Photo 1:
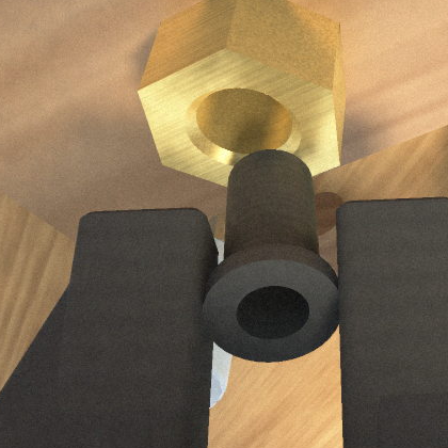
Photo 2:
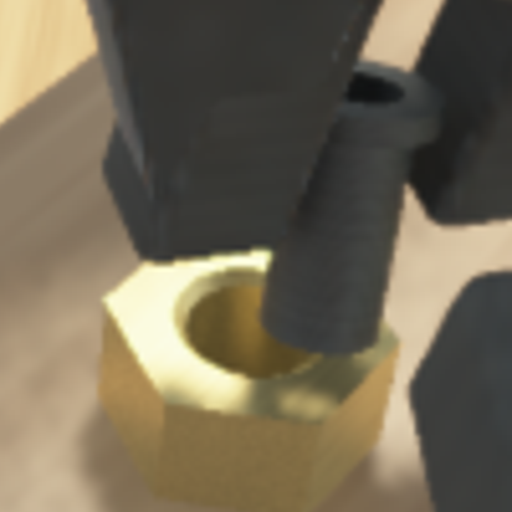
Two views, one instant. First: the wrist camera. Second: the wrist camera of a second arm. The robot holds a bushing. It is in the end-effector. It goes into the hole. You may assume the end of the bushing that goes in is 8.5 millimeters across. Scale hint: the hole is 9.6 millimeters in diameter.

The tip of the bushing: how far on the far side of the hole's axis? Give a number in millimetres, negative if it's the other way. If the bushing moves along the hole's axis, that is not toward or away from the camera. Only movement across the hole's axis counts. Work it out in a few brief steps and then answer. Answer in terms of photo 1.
Photo 1: tip at (270,184), hole at (243,129)
Photo 2: tip at (318,325), hole at (252,321)
Let g be the gap along the axis, d the offset away from photo 1's camera, and s the offset to the right in photo 1
s ≈ 3.6 mm
In photo 1 it looks 4.9 mm out along the axis: 0.74 g + 0.67 d - 0.02 s = 4.9
In photo 2 it looks 0.4 mm out along the axis: 0.72 g - 0.67 d + 0.21 s = 0.4
Solving: g = 3.2 mm, d = 3.9 mm
Final answer: 3.9
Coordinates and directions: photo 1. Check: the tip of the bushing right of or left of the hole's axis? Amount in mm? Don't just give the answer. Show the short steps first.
Tip at (270,184), hole at (243,129)
Gap along the axis ≈ 3.2 mm
Pushed straight in, it lands at (274,160)
Its miss has a component of 36.3 px right
Scale that way ≈ 9.97 px/mm
Offset = 36.3 / 9.97 = 3.6 mm
Final answer: right, 3.6 mm
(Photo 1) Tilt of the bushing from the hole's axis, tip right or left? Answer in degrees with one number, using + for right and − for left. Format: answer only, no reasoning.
-5
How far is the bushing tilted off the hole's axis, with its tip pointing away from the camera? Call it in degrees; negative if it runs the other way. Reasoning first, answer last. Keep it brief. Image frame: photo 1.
Tip at (270,184)
10 mm back along its center line: (271,248)
If it were straight, that would be at (257,268)
The difference has a component of 17.3 px toward the camera
At about 6.2 px/mm, that's 17.3 / 6.2 = 2.8 mm
Its back end leans asin(2.8 / 10) = 16° that way, so its tip points away from the camera
Final answer: 16
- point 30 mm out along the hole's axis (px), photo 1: (184,422)
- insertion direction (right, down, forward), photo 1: [0.02, -0.72, 0.69]
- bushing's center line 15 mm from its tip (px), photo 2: (352,131)
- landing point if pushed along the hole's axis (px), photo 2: (313,357)
